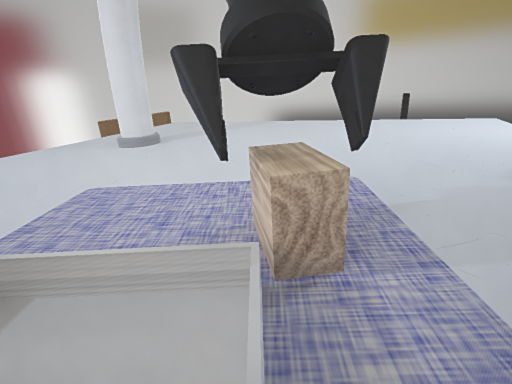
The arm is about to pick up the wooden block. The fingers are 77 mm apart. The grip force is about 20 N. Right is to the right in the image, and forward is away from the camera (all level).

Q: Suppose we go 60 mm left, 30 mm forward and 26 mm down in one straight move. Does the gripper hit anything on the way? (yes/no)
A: yes
